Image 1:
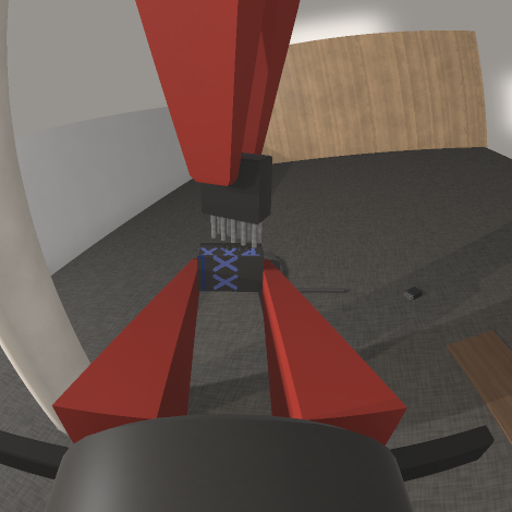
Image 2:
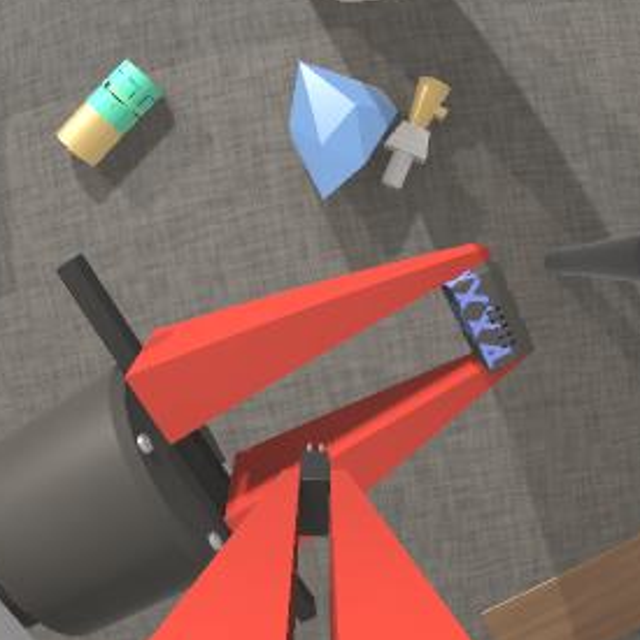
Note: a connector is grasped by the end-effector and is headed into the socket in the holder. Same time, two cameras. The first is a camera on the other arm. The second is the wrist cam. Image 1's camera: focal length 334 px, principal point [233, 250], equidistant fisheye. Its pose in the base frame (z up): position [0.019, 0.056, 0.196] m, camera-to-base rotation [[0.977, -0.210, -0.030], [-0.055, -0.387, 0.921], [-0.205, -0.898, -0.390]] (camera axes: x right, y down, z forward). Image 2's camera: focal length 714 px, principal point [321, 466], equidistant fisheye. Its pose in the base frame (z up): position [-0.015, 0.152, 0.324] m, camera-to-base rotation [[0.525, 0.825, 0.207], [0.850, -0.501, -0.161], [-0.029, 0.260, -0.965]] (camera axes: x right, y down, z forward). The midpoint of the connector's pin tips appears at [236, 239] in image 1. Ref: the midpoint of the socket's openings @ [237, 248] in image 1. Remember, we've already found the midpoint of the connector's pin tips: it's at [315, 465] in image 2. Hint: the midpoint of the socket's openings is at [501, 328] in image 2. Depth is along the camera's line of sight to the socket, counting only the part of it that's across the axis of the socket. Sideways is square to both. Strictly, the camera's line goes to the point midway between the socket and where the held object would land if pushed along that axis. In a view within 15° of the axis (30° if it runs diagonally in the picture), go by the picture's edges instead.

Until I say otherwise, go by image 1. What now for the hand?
Swing the connector's tail end 5° farther from the camera, pivoting on its tip. Roll it 30° counterclockwise, as seen from its tail end. Move the connector 55.9 mm farther from the camera. Then guide it straight in.
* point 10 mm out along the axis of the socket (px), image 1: [237, 224]
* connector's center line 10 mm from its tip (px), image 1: [235, 197]
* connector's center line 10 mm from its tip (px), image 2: [314, 487]
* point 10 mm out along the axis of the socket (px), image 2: [514, 338]
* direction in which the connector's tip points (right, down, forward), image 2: [0.00, -0.45, 0.89]
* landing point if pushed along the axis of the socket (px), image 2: [307, 424]
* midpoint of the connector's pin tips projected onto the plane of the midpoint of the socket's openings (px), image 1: [234, 330]
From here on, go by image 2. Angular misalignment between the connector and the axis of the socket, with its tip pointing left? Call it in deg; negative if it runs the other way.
-5
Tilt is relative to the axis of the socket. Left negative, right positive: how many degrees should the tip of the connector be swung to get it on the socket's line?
-5°
